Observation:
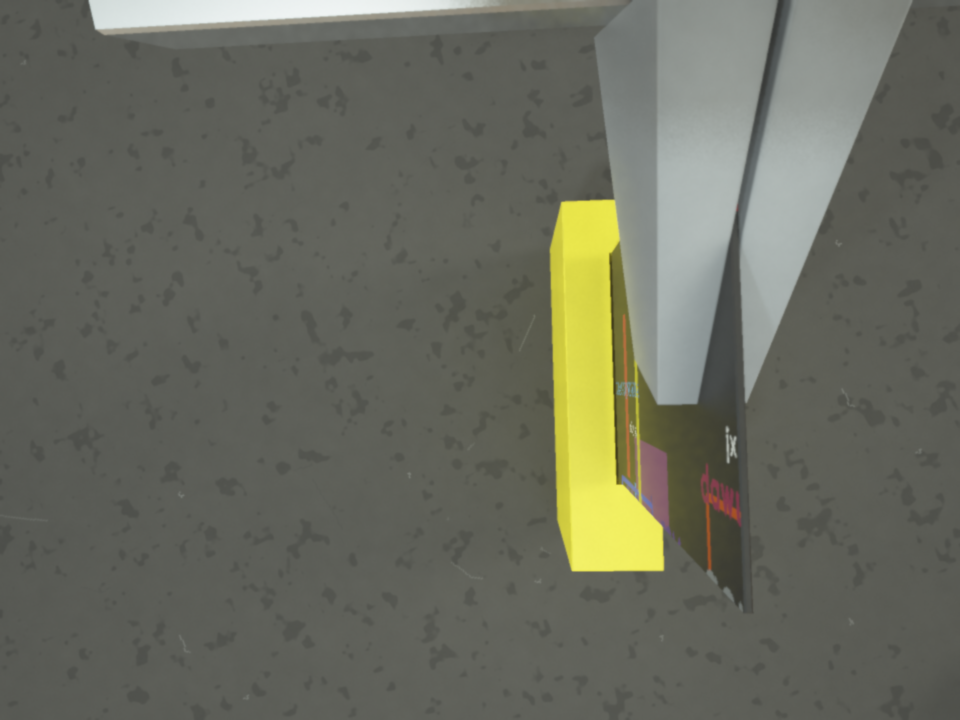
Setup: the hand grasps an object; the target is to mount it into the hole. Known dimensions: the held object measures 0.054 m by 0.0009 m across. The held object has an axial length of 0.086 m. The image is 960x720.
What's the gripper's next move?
It's lined up and straight, so guide it straight in.
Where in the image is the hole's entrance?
(617, 367)
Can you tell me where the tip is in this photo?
(617, 365)
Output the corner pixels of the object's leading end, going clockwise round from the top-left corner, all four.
(611, 258), (615, 258), (622, 474), (618, 474)
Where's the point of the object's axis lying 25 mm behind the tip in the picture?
(635, 362)
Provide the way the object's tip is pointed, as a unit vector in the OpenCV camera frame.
[0.07, 0.03, 1.00]
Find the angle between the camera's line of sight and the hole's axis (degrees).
9
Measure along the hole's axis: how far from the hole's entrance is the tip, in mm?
Hard to tell when looking along the axis: about 0 to 14 mm. A side view would settle it.
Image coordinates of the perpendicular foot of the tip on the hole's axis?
(618, 367)
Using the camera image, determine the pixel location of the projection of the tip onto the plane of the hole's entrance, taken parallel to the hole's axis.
(616, 365)
